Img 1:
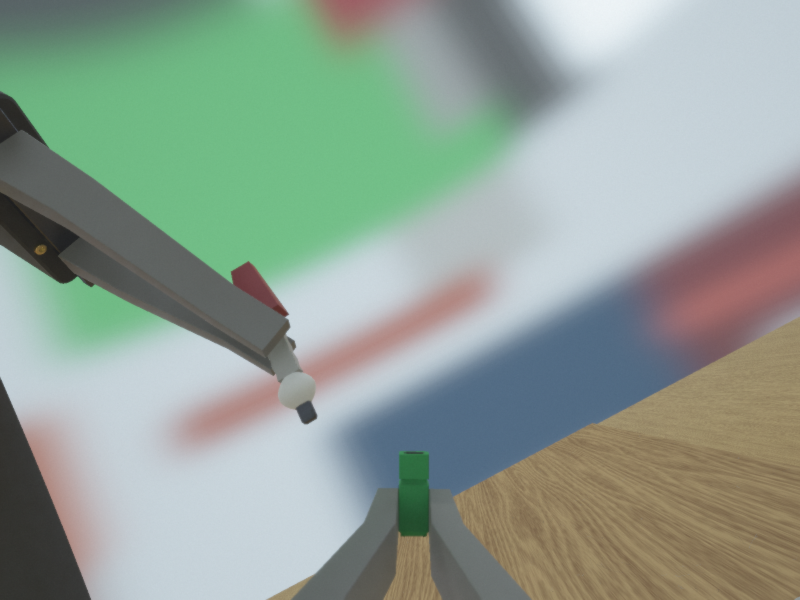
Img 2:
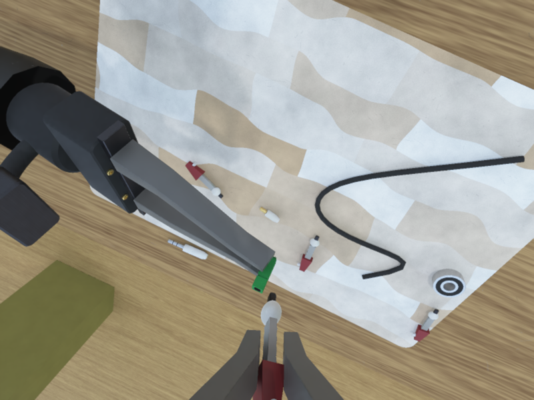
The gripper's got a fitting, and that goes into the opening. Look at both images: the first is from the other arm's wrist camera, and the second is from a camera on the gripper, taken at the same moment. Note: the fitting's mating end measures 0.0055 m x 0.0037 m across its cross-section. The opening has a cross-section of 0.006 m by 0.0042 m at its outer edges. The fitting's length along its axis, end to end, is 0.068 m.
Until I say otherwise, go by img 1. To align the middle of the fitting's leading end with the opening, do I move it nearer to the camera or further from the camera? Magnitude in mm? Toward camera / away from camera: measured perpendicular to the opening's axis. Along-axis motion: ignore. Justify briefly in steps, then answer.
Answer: Img 1: tip at (310, 421), opening at (413, 452)
Img 2: tip at (271, 295), opening at (257, 289)
Let g be the gap along the axis, d the offset away from img 1's camera, and s the offset to the right in img 1
s ≈ -33.6 mm
In img 1 it looks 9.8 mm out along the axis: 0.99 g + 0.14 d + 0.01 s = 9.8
In img 2 it looks 8.4 mm across the axis (right is positive): 0.99 d + 0.17 s = 8.4
Solving: g = 8.2 mm, d = 14.3 mm
So: Nearer, 14.3 mm
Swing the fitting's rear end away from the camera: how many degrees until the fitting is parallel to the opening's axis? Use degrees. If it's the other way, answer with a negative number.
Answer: -22
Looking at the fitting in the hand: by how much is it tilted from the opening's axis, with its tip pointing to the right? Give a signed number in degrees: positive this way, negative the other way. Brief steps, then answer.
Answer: Tip at (310, 421)
50 mm back along its center line: (259, 305)
If it were straight, that would be at (315, 276)
The difference has a component of 62.4 px to the left
At about 2.76 px/mm, that's 62.4 / 2.76 = 22.6 mm
Its rear end leans asin(22.6 / 50) = 27° that way, so its tip points to the right
So: +27
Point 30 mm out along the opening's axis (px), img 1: (414, 356)
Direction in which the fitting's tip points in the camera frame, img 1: [0.47, 0.78, -0.42]
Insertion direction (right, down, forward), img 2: [0.40, -0.78, 0.48]
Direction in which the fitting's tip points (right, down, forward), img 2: [0.05, -0.52, 0.86]
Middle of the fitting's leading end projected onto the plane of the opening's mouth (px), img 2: (278, 281)
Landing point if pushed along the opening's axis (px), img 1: (309, 446)
